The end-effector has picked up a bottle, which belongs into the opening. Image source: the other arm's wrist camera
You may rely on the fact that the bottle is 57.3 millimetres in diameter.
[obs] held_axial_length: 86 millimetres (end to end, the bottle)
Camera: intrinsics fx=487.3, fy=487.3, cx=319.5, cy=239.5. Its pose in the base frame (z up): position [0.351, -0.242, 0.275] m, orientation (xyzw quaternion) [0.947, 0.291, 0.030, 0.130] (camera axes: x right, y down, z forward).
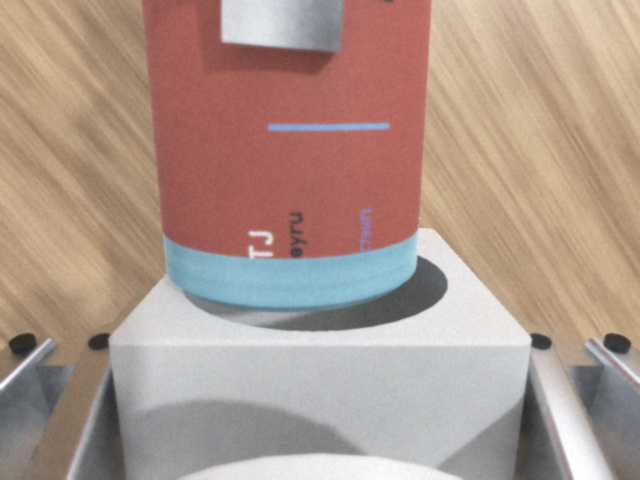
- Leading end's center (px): (293, 265)
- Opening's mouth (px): (315, 273)
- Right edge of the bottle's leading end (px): (404, 264)
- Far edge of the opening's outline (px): (312, 238)
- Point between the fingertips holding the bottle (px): (293, 48)
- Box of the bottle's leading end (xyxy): [177, 236, 406, 312]
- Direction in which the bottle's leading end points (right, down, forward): [0.00, 0.96, 0.27]
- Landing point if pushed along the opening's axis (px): (293, 268)
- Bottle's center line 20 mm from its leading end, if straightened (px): (291, 182)
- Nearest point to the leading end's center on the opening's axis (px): (315, 270)
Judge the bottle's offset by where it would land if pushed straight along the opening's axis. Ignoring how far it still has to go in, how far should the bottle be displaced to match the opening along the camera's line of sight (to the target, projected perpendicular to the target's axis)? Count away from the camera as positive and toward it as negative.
-3 mm
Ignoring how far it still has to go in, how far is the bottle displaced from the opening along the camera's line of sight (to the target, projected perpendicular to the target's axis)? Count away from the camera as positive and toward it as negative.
+3 mm
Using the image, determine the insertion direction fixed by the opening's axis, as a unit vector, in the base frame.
[0.56, -0.83, -0.01]
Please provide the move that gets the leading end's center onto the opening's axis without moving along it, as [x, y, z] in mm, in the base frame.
[4.4, 3.0, 2.9]
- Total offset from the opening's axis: 6 mm
